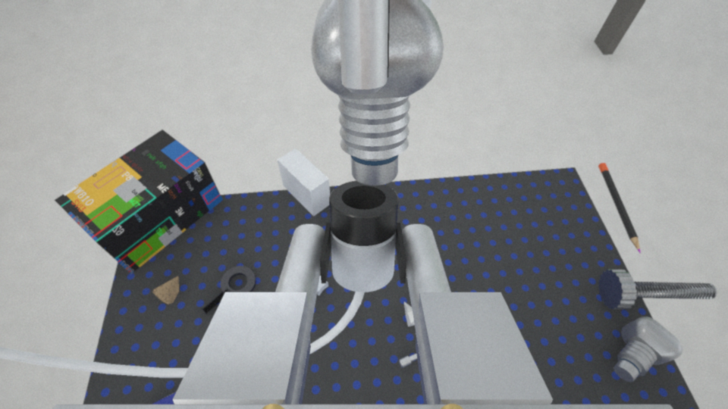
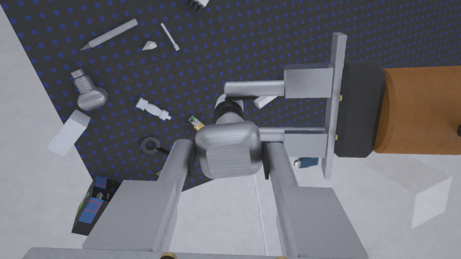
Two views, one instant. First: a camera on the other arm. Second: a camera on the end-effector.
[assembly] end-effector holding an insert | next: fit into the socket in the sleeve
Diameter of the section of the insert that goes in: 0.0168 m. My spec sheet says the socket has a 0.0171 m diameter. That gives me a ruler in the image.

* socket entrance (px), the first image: (363, 197)
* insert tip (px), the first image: (374, 173)
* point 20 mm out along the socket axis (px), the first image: (364, 150)
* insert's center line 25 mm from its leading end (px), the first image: (374, 108)
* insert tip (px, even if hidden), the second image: (230, 121)
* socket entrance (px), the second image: (228, 120)
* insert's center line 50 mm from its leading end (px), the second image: (229, 153)
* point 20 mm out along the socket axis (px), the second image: (226, 129)
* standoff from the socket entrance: 12.0 mm
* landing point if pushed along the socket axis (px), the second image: (231, 115)
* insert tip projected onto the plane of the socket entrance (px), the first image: (373, 201)

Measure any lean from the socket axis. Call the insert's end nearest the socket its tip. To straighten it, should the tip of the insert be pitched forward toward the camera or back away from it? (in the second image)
The tip should be pitched back away from the camera.

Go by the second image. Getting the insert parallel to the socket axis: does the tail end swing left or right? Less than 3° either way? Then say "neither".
neither

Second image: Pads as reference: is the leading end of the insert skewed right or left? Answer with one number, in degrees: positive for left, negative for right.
0

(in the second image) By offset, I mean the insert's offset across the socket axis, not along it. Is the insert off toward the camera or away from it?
toward

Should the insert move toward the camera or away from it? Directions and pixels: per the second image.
away

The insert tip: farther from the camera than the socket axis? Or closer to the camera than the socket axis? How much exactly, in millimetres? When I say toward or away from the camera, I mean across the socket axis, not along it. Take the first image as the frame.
closer, 2.9 mm

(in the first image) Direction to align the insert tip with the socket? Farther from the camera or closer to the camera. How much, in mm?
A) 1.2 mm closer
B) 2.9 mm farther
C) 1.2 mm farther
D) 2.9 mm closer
B
